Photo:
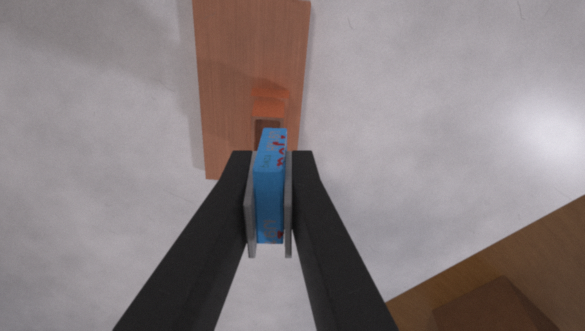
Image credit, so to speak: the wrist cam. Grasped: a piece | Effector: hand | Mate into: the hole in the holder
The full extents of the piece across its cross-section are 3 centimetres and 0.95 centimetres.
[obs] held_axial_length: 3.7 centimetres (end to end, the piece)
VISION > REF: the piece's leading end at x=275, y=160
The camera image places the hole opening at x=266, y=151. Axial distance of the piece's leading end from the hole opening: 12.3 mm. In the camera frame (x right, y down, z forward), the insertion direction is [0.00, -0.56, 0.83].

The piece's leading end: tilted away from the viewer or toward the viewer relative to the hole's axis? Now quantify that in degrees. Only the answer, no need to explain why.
Away, 7°
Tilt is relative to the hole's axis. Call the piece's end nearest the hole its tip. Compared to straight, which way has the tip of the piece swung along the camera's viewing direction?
Away from the camera
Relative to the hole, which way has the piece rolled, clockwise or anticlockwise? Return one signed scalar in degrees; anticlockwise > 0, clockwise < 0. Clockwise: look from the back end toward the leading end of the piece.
4
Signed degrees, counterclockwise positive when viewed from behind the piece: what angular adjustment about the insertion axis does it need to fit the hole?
-4
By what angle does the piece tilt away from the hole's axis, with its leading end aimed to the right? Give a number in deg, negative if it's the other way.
2
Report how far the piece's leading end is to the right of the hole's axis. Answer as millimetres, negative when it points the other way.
4.6
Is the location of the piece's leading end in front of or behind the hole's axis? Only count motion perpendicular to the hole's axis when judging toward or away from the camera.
In front
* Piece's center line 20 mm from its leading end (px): x=272, y=184
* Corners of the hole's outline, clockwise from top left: x=254, y=119, x=280, y=120, x=276, y=180, x=253, y=178
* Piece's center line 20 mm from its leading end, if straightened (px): x=273, y=189
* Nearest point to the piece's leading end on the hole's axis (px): x=264, y=166
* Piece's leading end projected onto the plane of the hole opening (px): x=276, y=145
